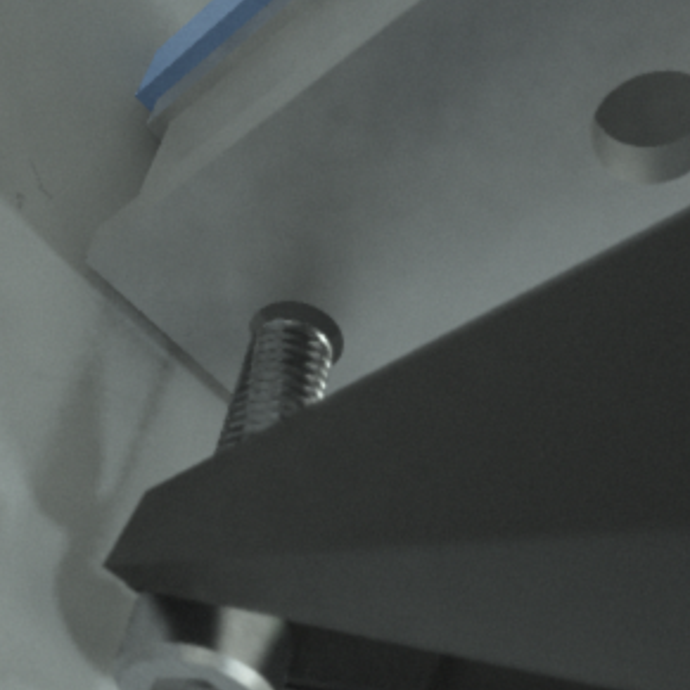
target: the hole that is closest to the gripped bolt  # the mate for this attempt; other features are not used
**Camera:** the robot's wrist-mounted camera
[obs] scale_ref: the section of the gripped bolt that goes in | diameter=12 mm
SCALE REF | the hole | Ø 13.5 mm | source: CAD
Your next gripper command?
It's lined up and straight, so guide it straight in.

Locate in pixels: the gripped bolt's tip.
(291, 349)

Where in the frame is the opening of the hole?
(295, 339)

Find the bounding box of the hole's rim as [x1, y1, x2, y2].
[247, 301, 343, 376]

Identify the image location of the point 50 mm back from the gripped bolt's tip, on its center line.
(205, 652)

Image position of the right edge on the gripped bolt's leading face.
(332, 360)

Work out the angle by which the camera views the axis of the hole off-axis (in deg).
42.7 degrees

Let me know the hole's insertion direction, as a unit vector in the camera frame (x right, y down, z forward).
[0.22, -0.78, 0.59]

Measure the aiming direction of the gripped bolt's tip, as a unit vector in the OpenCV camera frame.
[0.23, -0.78, 0.59]

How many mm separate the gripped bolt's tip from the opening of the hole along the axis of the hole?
2.2 mm

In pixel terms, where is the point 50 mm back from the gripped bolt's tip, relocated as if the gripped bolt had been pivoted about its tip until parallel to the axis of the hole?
(209, 652)

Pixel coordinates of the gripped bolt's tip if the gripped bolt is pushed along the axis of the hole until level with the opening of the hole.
(294, 339)
